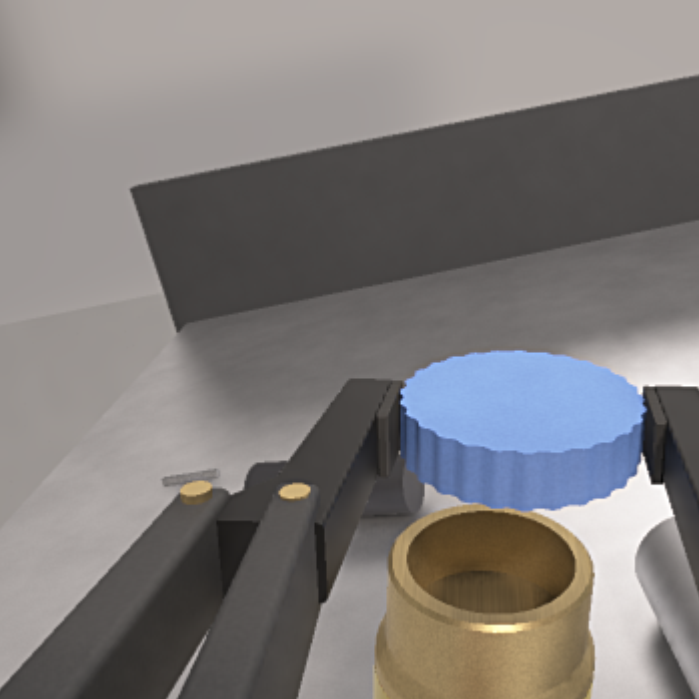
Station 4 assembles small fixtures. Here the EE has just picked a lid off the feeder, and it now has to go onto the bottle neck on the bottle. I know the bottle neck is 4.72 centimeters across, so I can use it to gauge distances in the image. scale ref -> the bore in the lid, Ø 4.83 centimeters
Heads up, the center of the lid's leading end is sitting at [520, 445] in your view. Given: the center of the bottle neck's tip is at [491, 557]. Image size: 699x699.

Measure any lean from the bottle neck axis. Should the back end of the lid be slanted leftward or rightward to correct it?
It should be slanted rightward.
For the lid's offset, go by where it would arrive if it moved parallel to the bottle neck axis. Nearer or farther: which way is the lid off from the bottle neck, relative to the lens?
Nearer
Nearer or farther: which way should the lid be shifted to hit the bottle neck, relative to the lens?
Farther
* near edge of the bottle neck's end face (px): [485, 624]
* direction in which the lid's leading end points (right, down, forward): [-0.04, 0.96, 0.29]
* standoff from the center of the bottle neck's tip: 29 mm
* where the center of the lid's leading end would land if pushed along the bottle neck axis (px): [511, 562]
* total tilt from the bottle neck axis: 2°
